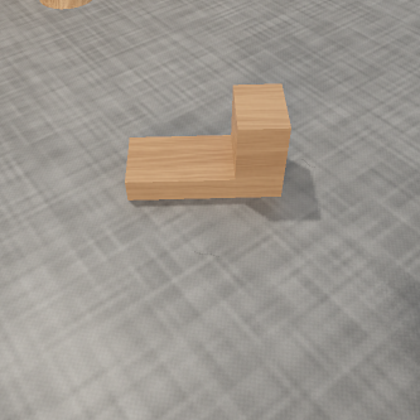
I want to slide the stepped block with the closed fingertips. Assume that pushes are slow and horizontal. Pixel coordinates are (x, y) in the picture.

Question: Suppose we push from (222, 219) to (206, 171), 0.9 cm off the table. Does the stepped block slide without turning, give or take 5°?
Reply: No.

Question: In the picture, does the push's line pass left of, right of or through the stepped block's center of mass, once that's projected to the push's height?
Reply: Left of it

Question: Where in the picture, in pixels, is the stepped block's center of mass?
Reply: (226, 152)
